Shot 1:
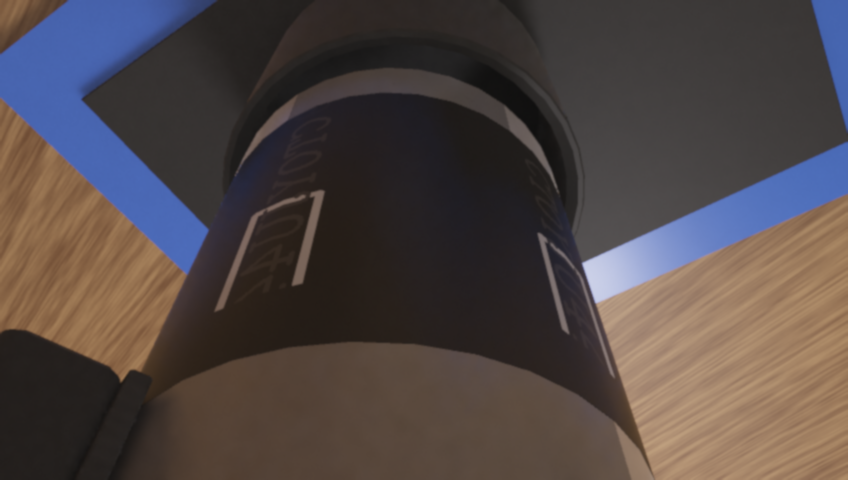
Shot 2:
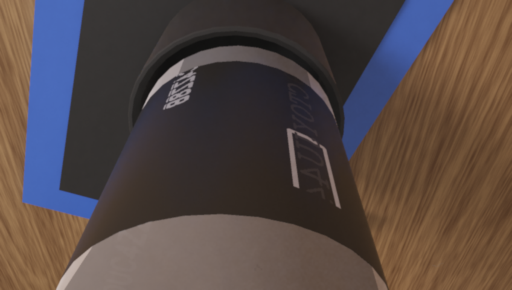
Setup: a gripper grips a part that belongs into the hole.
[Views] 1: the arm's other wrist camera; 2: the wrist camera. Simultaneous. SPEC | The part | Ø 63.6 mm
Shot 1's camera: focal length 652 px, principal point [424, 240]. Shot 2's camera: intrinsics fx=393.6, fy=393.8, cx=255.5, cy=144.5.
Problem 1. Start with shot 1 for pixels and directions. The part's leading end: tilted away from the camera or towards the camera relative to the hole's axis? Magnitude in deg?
0°
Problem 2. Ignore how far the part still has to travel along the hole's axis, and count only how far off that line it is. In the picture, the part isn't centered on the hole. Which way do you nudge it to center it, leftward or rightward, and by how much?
Rightward, 1.3 mm
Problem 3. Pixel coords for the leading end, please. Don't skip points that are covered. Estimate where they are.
[397, 216]
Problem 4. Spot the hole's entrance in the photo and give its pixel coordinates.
[404, 209]
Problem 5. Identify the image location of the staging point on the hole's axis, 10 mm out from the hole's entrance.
[402, 236]
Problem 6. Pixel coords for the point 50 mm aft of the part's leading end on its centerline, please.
[385, 411]
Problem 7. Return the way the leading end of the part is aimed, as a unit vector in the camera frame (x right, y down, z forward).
[0.00, -0.57, 0.82]
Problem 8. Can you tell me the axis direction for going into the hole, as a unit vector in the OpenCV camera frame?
[0.00, -0.57, 0.82]
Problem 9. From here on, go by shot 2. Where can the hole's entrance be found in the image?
[236, 132]
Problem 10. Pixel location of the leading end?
[239, 134]
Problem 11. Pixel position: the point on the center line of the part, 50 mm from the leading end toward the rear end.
[231, 252]
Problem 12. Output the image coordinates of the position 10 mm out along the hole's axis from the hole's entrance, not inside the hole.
[235, 149]
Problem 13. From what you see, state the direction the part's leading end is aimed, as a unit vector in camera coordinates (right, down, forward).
[0.00, -0.57, 0.82]
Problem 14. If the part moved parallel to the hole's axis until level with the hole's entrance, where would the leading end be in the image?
[239, 130]
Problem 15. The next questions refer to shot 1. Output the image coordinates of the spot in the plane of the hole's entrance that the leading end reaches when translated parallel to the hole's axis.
[397, 210]
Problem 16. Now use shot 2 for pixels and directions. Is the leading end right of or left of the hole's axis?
Right
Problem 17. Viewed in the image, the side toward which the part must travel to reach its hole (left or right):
Left
